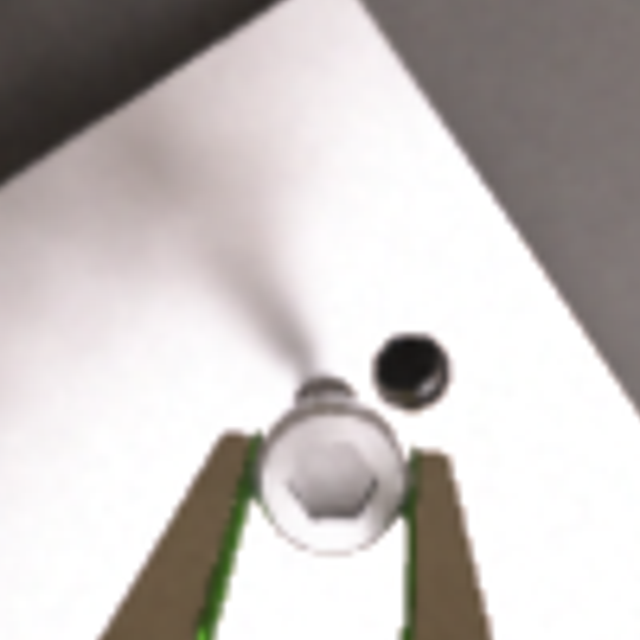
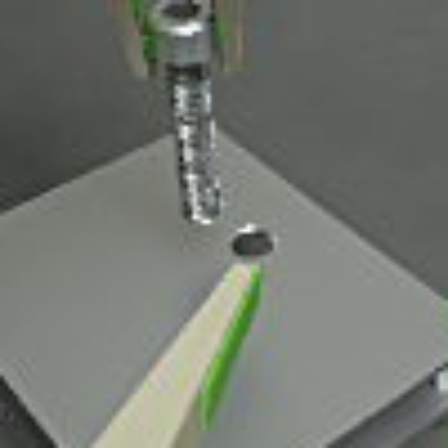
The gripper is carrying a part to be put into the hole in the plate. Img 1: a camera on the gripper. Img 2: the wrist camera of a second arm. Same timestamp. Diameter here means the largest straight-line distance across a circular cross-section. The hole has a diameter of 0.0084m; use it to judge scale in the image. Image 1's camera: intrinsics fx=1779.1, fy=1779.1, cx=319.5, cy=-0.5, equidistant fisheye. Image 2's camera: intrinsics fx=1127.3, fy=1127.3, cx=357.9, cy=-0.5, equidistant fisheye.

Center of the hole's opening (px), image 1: (411, 372)
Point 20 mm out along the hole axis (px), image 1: (422, 392)
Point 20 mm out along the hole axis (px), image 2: (245, 166)
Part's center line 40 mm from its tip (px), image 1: (331, 471)
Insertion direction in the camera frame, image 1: [0.00, 0.11, 0.99]
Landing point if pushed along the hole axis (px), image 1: (326, 398)
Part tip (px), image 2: (202, 212)
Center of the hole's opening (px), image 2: (251, 242)
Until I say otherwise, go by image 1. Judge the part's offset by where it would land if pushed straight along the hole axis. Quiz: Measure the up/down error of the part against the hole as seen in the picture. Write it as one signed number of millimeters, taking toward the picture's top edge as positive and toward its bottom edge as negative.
-2.9 mm
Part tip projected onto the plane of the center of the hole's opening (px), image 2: (206, 255)
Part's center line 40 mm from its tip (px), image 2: (184, 39)
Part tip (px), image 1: (327, 411)
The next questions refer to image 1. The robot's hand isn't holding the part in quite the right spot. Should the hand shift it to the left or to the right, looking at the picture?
It should shift it to the right.
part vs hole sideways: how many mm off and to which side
9.3 mm, left
